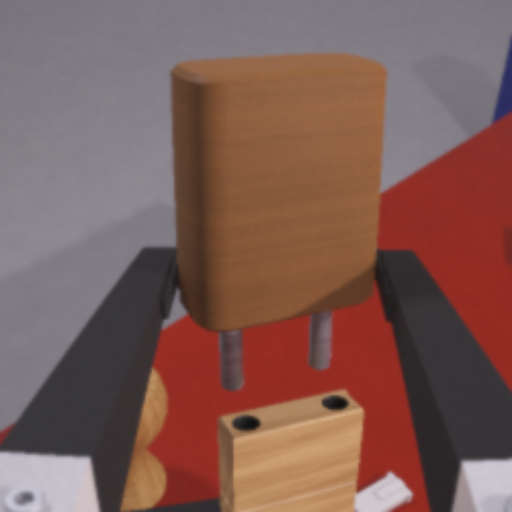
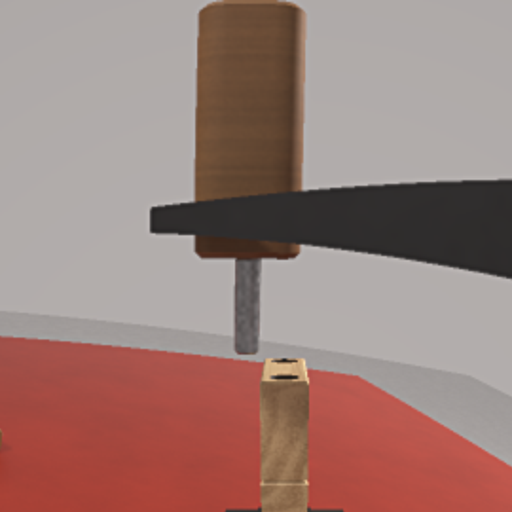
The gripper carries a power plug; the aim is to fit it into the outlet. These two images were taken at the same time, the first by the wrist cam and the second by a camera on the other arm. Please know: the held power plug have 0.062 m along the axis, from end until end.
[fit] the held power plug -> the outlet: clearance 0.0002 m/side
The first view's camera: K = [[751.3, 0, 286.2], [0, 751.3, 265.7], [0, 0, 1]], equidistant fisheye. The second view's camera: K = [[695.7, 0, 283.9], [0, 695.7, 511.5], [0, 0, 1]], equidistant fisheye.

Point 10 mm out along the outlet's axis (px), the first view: (293, 369)

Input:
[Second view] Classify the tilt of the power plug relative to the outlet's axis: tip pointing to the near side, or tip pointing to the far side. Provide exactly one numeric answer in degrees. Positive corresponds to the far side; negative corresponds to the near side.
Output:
1
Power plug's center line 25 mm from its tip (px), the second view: (249, 214)
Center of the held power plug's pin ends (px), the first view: (276, 376)

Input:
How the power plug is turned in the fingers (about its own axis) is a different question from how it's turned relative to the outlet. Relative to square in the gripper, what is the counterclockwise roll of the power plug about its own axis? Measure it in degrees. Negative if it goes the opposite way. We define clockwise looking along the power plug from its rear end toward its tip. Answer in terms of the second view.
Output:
25
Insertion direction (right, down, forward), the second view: [0.00, 0.93, 0.37]
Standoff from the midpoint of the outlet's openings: 4.6 mm
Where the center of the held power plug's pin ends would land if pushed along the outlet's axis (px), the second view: (248, 368)
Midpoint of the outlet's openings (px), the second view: (284, 368)
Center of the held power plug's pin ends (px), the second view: (248, 345)

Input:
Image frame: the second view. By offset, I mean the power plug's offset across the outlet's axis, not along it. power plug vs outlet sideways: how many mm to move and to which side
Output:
6.9 mm, right

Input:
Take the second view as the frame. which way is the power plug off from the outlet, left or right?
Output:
left
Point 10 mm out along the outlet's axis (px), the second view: (284, 317)

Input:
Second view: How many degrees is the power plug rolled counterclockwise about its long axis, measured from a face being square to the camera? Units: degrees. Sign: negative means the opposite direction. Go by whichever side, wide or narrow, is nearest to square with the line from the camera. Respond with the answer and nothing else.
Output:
-2
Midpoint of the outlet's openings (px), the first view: (291, 412)
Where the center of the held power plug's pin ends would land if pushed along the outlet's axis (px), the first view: (276, 395)

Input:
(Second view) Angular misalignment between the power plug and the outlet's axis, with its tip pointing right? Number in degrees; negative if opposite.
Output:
-1

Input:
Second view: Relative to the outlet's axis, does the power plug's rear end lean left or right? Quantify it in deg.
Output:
1° right
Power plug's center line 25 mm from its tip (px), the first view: (277, 261)
